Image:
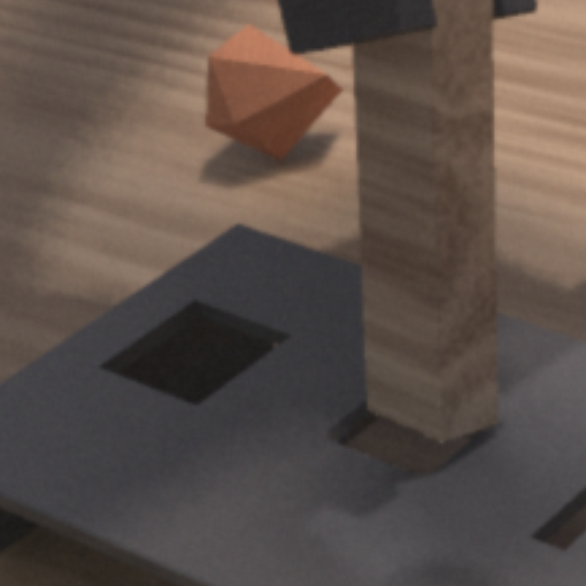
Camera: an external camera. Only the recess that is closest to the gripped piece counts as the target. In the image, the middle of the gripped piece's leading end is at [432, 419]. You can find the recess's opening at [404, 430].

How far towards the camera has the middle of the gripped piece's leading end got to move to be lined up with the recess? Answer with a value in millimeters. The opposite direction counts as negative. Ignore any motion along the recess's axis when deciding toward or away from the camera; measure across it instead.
-1.4
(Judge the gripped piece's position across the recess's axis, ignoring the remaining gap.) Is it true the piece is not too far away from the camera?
Yes
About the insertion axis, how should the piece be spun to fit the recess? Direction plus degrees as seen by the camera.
CCW 8°
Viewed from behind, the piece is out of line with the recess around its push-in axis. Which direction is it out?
Clockwise
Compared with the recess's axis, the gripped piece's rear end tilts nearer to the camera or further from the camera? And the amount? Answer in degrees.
13° further
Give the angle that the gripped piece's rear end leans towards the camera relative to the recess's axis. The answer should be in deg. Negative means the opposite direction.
-13
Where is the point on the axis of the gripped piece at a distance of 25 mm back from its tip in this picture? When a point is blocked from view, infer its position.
[428, 253]
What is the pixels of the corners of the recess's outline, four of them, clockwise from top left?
[333, 434], [386, 392], [476, 426], [424, 469]
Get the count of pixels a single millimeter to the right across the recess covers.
6.9
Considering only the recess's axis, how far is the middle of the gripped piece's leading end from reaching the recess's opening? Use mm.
2.0 mm
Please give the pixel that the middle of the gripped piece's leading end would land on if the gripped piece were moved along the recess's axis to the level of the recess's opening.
[435, 430]
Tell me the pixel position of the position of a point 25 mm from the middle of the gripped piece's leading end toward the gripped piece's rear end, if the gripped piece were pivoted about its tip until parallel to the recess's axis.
[401, 273]
